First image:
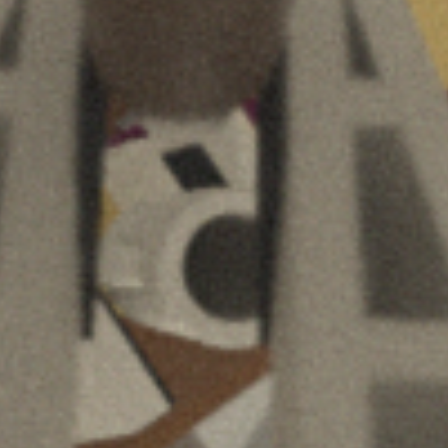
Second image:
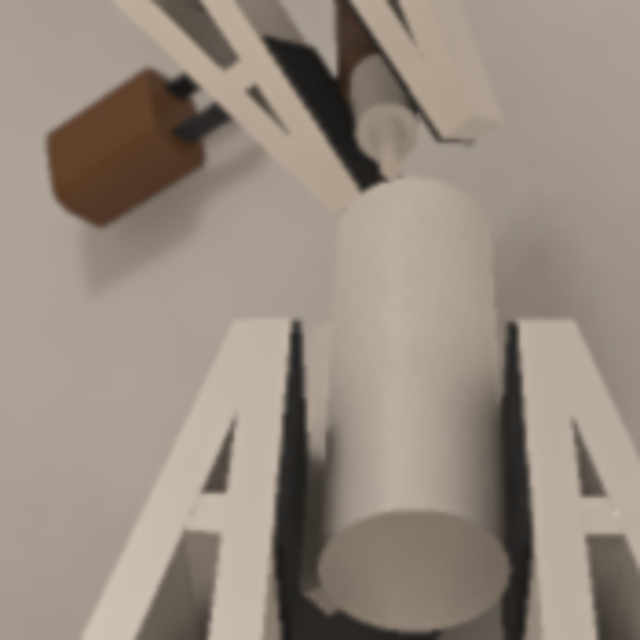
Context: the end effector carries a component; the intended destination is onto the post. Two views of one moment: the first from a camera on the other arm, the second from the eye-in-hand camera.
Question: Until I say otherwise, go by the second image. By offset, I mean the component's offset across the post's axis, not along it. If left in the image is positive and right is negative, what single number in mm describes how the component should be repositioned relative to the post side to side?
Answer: +1.1 mm

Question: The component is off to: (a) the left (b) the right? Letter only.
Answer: b

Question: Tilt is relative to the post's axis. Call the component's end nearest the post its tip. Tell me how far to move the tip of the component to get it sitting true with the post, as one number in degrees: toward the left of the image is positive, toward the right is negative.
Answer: 5°

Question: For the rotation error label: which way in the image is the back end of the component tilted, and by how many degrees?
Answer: Left, 5°

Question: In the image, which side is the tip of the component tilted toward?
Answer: Right

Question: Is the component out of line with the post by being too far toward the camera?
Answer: Yes

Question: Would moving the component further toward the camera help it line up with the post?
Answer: No

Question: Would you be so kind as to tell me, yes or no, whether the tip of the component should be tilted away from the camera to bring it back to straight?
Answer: Yes

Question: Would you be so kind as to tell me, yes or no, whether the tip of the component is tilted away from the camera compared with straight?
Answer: No

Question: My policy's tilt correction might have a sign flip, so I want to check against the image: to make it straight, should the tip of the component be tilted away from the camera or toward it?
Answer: The tip should be tilted away from the camera.
